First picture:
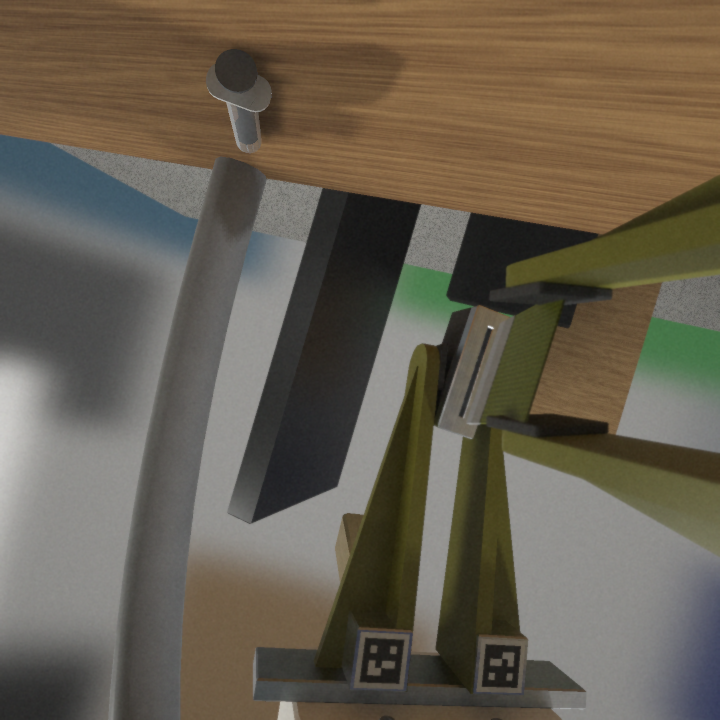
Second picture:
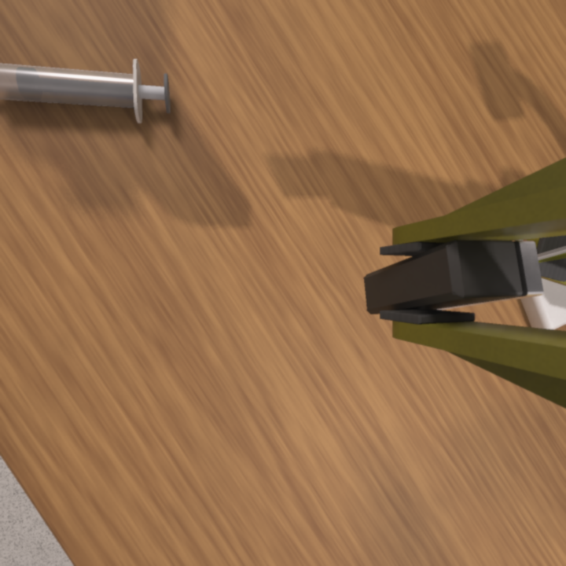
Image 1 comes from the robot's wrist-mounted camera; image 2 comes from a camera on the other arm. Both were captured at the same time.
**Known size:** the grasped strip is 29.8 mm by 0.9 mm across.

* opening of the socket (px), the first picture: (476, 372)
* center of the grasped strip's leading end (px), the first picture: (484, 372)
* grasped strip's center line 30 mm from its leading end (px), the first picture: (535, 357)
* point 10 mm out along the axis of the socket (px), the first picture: (490, 373)
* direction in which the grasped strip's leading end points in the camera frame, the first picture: [-0.10, 0.14, 0.99]
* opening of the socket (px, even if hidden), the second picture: (473, 282)
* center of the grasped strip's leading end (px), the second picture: (533, 257)
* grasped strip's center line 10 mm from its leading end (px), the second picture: (554, 254)
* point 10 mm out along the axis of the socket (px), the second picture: (501, 281)
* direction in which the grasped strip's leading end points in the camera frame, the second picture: [-0.91, 0.12, -0.39]
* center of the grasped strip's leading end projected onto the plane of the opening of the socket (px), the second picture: (474, 257)
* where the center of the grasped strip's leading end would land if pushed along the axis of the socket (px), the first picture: (455, 370)
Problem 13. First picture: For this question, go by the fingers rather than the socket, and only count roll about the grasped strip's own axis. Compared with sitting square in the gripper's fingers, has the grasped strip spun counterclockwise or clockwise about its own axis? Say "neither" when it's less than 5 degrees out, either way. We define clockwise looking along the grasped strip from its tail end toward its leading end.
clockwise
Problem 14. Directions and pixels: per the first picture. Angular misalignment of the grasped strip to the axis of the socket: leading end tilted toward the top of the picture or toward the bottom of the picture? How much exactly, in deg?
down, 8 degrees
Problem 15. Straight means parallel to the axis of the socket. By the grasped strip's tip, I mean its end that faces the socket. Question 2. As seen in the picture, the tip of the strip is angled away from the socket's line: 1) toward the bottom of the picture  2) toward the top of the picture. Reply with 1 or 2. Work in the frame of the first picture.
1
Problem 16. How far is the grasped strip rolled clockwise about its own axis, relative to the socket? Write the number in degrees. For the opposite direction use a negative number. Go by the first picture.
+3
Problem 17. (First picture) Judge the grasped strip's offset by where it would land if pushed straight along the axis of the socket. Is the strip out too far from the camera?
No
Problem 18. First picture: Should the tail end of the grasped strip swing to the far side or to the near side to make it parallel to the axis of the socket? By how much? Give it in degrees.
far side, 5 degrees
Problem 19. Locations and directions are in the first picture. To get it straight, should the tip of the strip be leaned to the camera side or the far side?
Lean it 5° to the camera side.
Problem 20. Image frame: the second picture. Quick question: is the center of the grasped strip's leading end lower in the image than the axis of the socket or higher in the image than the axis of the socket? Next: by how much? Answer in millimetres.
higher, 7 mm
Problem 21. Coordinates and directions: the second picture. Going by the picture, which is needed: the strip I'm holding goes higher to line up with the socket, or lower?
lower
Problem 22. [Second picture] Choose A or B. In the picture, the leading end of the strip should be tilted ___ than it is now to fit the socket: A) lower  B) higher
B
